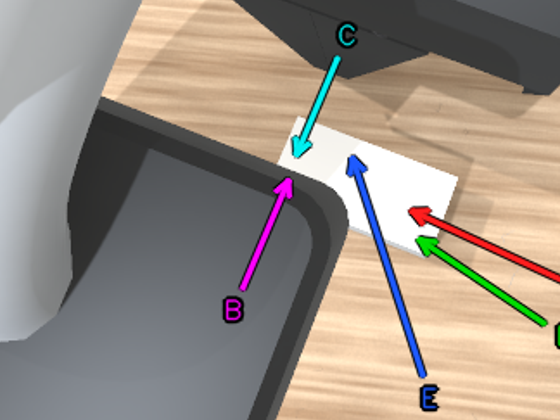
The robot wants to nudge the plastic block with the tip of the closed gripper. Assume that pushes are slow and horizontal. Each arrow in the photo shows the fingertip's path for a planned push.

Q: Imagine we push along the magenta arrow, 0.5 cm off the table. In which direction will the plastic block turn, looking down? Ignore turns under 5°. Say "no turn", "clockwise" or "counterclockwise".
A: clockwise
